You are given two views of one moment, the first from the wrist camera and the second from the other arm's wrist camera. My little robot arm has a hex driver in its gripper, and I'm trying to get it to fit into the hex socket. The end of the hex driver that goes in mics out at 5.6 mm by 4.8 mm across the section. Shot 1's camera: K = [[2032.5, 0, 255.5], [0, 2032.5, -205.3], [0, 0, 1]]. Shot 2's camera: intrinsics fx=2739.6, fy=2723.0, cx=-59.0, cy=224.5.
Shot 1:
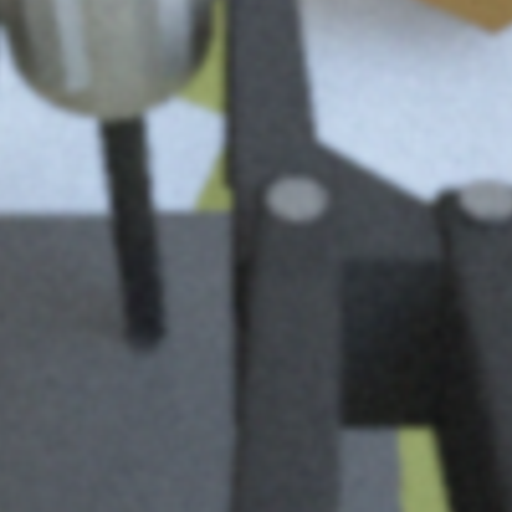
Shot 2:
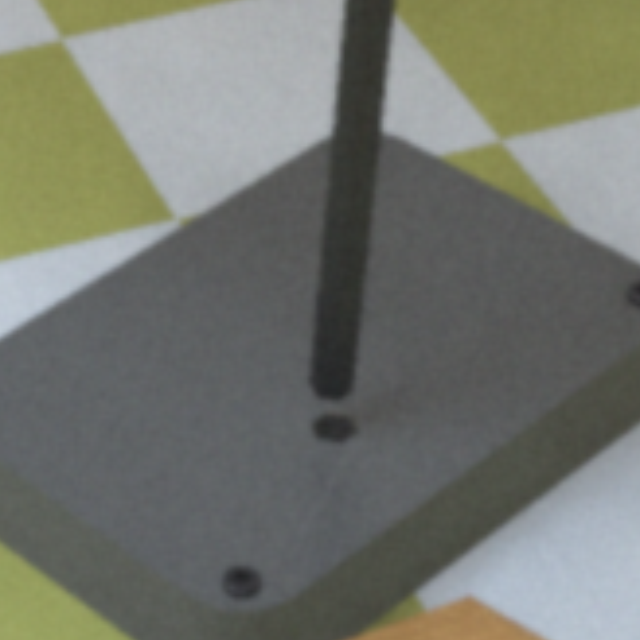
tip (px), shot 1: (145, 319)
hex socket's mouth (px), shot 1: (144, 330)
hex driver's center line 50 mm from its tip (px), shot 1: (125, 150)
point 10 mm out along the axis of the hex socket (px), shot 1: (140, 307)
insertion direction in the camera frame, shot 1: [0.00, 0.52, 0.85]
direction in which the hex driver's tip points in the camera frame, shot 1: [0.00, 0.59, 0.81]
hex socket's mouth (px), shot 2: (334, 426)
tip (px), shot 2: (330, 388)
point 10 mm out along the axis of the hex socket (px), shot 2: (336, 365)
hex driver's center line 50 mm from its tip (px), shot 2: (363, 68)
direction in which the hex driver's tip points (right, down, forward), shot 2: [0.02, 0.76, 0.65]
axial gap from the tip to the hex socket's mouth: 6.3 mm
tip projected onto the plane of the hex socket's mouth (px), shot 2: (329, 426)
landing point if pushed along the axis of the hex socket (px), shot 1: (147, 333)

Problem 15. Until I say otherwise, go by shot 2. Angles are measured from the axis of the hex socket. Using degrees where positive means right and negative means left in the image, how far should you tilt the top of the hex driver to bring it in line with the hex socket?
-3°

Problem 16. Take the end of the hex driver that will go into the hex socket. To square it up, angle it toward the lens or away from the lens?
Toward the lens

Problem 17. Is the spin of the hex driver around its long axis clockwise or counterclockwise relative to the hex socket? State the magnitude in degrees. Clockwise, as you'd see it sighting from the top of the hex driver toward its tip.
Hard to tell from this view: somewhere between 26 degrees clockwise and 4 degrees counterclockwise. A closer look or another angle would help.

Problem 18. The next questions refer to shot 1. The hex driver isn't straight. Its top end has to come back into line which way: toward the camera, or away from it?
toward

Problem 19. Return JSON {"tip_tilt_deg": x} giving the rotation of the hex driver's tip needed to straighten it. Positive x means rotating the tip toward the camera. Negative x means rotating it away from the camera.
{"tip_tilt_deg": -4}
